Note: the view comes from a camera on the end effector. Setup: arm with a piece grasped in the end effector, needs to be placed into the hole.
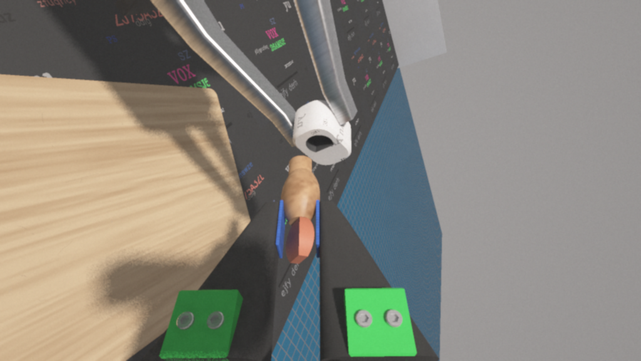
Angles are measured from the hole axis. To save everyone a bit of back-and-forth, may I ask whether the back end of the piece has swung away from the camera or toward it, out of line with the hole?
Toward
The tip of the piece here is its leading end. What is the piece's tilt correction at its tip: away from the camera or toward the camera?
The tip needs 2° toward the camera.
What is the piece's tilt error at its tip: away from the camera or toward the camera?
The tip is off by 2° away from the camera.
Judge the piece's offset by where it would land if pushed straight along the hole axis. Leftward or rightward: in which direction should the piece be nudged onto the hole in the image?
Rightward
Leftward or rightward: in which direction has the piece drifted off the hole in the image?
Leftward
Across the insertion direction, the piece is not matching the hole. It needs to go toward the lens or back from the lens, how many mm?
Toward the lens, 7.3 mm.
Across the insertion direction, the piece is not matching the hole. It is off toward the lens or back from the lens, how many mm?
Back from the lens, 7.3 mm.
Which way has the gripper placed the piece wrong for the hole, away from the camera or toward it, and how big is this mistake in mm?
Away from the camera, 7.3 mm.
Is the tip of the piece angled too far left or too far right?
Too far left
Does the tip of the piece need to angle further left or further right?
Further right
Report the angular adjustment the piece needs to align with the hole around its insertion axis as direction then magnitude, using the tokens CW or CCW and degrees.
CW 29
